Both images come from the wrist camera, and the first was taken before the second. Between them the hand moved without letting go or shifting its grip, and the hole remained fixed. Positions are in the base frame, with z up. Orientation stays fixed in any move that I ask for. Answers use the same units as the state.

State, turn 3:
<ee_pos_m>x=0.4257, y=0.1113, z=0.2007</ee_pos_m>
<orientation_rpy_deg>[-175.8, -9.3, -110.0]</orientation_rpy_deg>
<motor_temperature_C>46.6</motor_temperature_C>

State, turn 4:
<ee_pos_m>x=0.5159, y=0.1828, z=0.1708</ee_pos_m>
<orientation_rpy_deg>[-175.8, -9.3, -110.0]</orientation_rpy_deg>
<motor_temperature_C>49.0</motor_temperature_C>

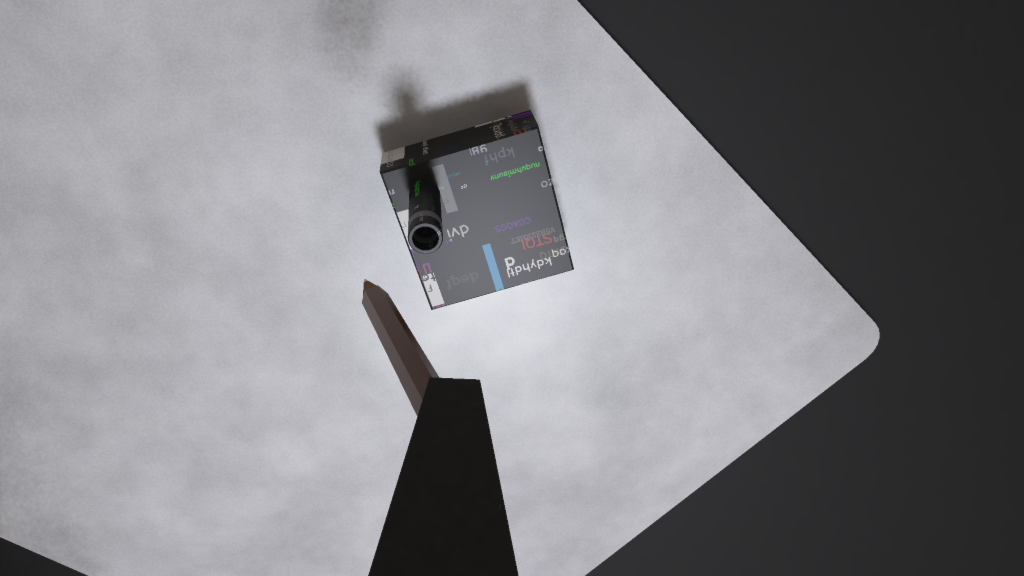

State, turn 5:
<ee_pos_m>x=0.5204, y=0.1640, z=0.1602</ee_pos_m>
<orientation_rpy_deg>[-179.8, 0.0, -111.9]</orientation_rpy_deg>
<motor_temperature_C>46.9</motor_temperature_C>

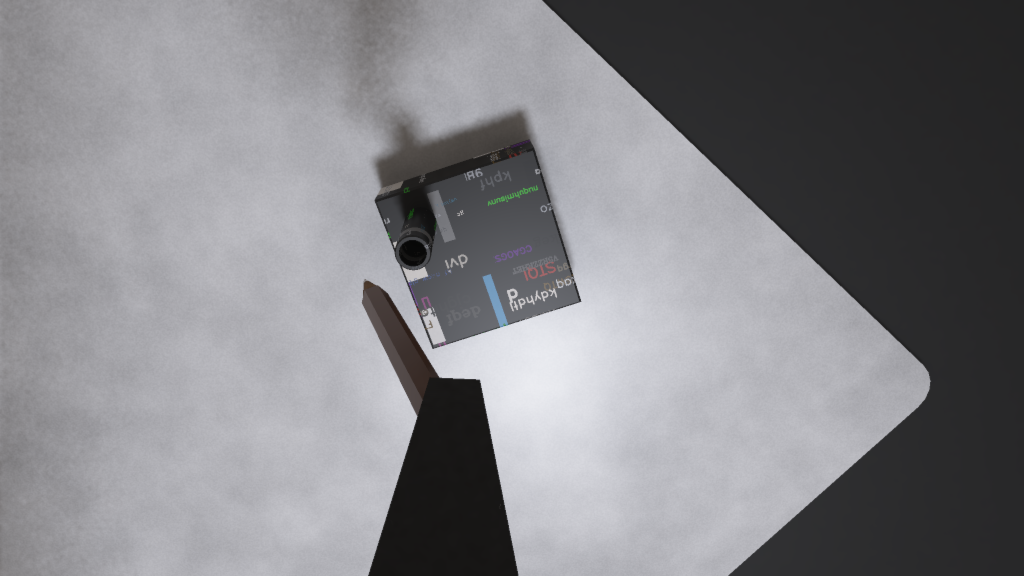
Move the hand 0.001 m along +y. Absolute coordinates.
x=0.5204, y=0.1650, z=0.1602
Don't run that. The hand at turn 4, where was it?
x=0.5159, y=0.1828, z=0.1708
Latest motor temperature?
46.9 C
